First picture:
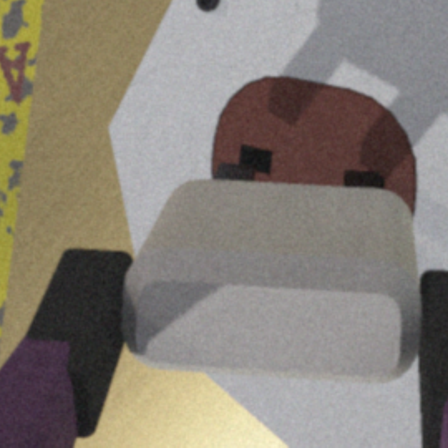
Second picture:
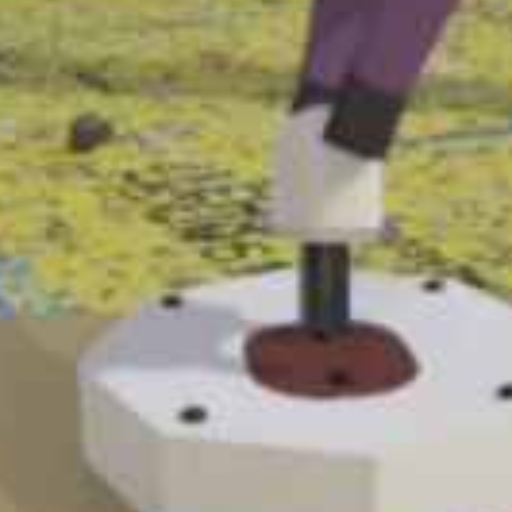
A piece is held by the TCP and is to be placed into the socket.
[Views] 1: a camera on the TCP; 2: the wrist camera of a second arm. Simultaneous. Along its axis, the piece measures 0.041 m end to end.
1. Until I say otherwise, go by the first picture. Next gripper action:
Tilt the piece's back end 17° to the left and 5° toward the top of the picture, pivoting on its leading end. Twist it 3° clockwise, as seen from its back end. Shift the piece 1.0 mm toward the bottom of the picture. Then push it straight in.
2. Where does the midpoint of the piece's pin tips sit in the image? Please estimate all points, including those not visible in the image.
(299, 177)
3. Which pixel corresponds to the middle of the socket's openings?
(309, 172)
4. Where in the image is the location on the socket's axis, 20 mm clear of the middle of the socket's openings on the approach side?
(263, 215)
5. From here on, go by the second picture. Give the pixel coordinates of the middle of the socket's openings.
(329, 356)
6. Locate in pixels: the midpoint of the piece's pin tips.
(323, 329)
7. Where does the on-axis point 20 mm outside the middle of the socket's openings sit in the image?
(329, 257)
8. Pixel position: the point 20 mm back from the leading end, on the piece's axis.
(323, 224)
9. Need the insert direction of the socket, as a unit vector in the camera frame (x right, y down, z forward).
[0.02, 0.96, 0.27]
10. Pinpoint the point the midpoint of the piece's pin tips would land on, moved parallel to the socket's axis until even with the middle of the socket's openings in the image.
(323, 356)
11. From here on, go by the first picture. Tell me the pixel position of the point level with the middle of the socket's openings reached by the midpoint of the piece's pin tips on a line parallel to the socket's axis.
(311, 166)
